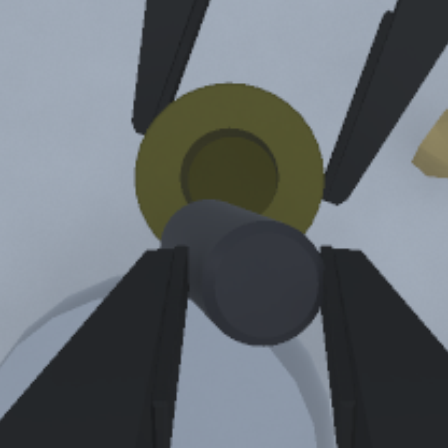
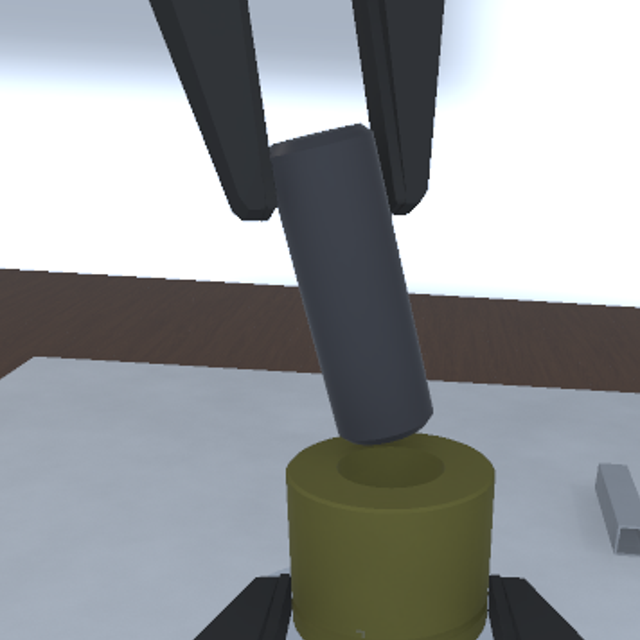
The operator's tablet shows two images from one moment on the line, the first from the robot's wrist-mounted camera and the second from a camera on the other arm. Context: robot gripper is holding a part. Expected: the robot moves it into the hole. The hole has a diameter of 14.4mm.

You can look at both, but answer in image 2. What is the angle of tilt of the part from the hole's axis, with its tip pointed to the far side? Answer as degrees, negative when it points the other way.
0

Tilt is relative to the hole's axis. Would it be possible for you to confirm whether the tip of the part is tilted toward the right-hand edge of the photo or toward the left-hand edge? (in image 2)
It is tilted toward the right-hand edge.

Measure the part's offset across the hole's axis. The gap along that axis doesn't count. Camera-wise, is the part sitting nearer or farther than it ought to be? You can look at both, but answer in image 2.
farther

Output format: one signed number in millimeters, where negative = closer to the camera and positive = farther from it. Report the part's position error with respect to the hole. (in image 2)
10.6
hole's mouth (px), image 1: (229,177)
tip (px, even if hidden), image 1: (207,246)
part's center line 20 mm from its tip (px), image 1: (233,263)
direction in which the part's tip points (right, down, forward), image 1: [-0.22, -0.06, 0.97]
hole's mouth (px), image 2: (390,466)
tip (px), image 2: (387,428)
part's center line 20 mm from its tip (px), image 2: (353,290)
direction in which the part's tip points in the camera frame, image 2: [0.21, 0.88, 0.43]
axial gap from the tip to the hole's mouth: 1.4 mm
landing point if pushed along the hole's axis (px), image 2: (387,438)
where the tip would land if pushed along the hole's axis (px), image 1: (207,246)
